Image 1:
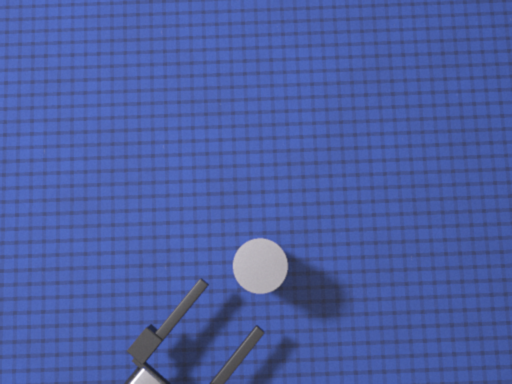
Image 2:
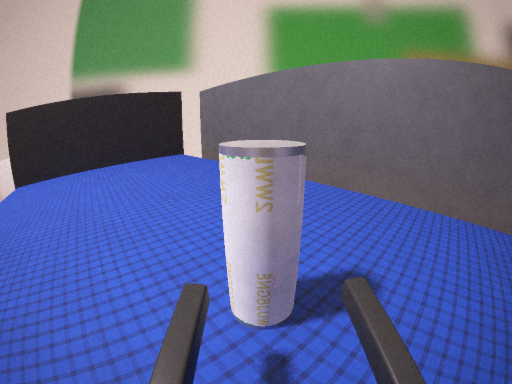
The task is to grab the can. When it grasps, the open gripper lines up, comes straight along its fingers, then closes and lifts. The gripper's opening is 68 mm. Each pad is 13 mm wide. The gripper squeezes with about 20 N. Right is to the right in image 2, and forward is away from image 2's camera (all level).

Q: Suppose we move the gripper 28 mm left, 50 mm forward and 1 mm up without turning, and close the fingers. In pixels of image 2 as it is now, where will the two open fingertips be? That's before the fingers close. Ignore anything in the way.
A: (183, 241) and (280, 241)

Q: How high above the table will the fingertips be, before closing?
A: 68 mm

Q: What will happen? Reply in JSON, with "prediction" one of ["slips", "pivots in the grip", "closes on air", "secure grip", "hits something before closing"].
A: {"prediction": "hits something before closing"}

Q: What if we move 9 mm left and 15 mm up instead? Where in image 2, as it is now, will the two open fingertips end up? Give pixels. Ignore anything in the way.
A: (187, 270) and (330, 267)

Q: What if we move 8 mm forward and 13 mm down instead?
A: (214, 300) and (333, 296)

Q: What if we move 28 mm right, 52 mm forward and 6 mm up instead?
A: (262, 234) and (355, 230)

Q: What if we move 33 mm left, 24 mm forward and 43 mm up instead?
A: (151, 196) and (278, 195)

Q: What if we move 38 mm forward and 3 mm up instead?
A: (218, 249) and (324, 247)

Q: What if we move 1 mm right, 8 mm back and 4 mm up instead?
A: (206, 298) and (349, 292)

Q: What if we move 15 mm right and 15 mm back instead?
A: (236, 316) and (377, 302)

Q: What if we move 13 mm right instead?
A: (234, 294) and (363, 285)
